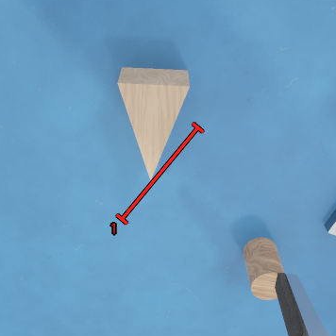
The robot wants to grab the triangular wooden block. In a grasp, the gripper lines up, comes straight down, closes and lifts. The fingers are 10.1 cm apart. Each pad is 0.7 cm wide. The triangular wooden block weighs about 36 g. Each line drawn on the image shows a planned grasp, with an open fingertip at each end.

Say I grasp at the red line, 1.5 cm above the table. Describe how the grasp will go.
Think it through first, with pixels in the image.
Open fingertips: (121, 219) and (197, 127)
Way in: clear.
Between the pads: nothing. They close 0.5 cm to the side of it.
Answer: The fingers miss it, and close on air.
